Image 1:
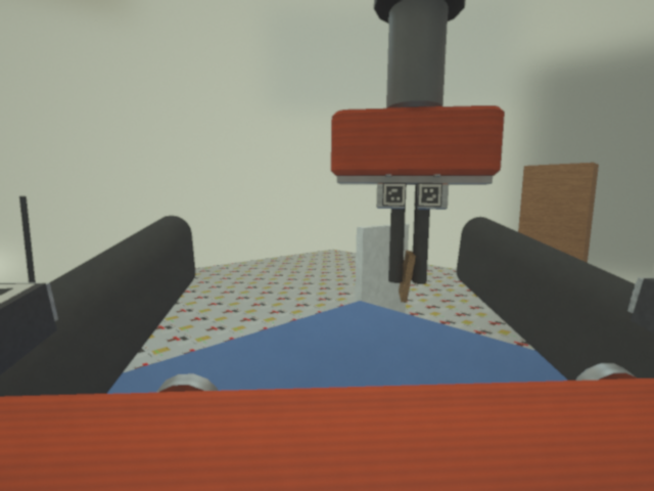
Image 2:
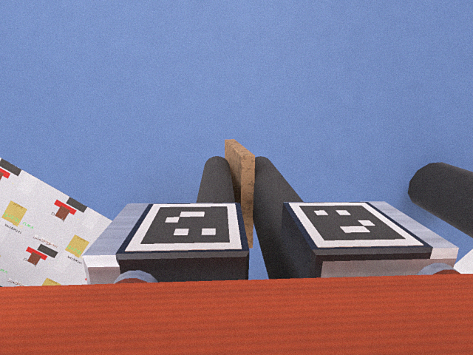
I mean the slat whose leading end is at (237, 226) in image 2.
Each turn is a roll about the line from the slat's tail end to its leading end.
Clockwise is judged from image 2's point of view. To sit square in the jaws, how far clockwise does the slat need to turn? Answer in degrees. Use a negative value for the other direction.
7.7

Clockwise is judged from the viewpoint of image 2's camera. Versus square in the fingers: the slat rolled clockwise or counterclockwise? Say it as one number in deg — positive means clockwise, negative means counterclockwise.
-7.7
